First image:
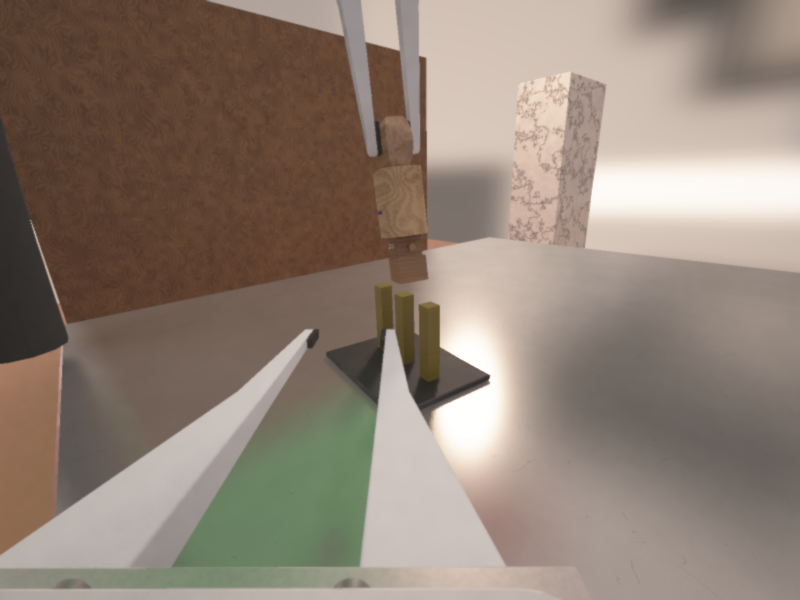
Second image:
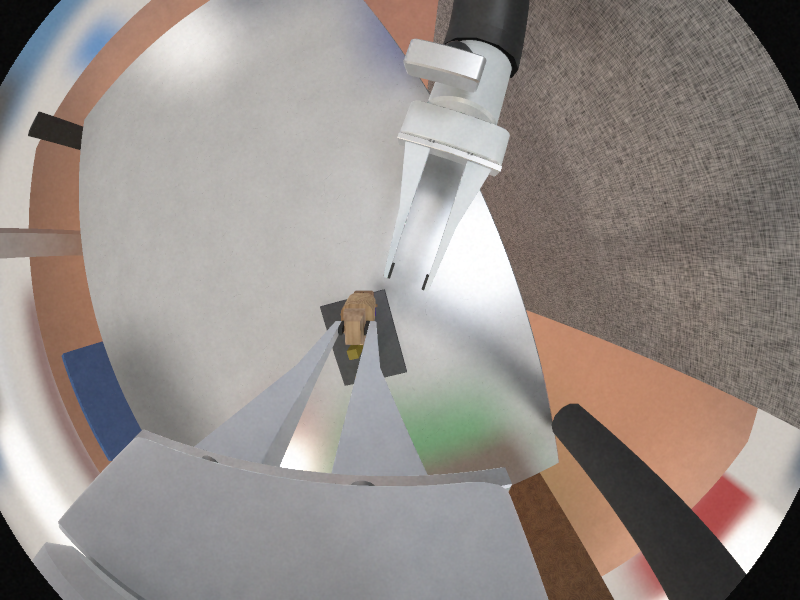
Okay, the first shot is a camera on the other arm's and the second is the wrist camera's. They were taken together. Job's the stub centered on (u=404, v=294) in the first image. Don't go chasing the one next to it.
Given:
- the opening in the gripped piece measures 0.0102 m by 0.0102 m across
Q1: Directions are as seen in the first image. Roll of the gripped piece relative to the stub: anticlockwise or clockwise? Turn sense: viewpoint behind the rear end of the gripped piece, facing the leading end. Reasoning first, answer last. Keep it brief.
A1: Across its leading end, its midline runs from (395, 282) to (423, 277)
Matched to the stub, that would run from (396, 283) to (421, 277)
So it's rolled about 15° clockwise
Final answer: clockwise

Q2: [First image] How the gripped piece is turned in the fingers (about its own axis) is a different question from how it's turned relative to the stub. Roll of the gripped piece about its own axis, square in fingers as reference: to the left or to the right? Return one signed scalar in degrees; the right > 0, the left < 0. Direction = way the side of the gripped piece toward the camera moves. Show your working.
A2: Across its leading end, its midline runs from (395, 282) to (423, 277)
Square in the fingers, that would run from (395, 282) to (423, 277)
So it's rolled about 0°
Final answer: 0

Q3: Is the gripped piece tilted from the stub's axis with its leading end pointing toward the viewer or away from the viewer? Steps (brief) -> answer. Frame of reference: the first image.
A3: If it were straight, the gripped piece would be seen about 75° from end-on
It's seen about 81° from end-on
Its rear end leans 81 - 75 = 6° away from the viewer, so its leading end points toward the viewer
Final answer: toward

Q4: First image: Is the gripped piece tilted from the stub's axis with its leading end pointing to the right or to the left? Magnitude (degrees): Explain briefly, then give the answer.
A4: Leading end at (409, 280)
50 mm back along its center line: (397, 177)
If it were straight, that would be at (407, 175)
The difference has a component of 10.2 px to the left
At about 2.13 px/mm, that's 10.2 / 2.13 = 4.8 mm
Its rear end leans asin(4.8 / 50) = 6° that way, so its leading end points to the right
Final answer: right, 6 degrees

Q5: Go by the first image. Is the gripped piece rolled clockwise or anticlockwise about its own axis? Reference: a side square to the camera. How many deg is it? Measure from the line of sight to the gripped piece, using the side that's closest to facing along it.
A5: anticlockwise, 18 degrees

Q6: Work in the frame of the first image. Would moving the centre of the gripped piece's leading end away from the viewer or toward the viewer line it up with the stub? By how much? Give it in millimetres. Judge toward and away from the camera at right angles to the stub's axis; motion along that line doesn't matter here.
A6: away, 57.7 mm

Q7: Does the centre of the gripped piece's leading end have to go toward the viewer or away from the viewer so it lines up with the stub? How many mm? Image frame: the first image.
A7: away, 57.7 mm

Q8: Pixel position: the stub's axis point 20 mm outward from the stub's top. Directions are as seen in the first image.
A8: (403, 265)

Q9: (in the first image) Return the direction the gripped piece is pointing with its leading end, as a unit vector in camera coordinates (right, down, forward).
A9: [0.12, 0.97, 0.21]

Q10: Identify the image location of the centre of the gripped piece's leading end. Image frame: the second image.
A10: (364, 299)

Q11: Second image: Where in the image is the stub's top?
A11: (352, 354)

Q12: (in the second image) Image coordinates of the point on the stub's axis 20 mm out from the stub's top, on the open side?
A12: (348, 361)

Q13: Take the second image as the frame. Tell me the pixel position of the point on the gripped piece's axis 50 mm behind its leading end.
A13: (357, 318)

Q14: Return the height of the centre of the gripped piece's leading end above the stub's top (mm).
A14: 25.6 mm

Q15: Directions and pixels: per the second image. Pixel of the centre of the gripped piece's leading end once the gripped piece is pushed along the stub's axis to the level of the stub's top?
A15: (368, 296)

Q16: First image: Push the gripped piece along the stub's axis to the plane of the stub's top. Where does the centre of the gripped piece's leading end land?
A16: (410, 326)
